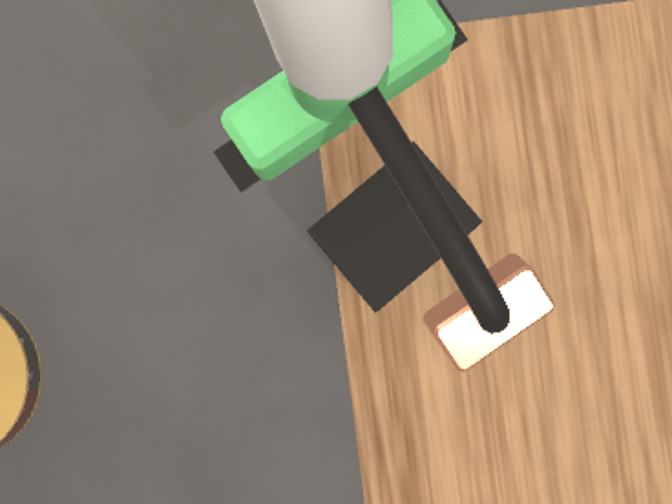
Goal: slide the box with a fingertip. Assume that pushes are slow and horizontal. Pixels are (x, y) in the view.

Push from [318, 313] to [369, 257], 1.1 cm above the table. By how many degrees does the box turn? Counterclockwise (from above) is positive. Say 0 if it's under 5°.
0
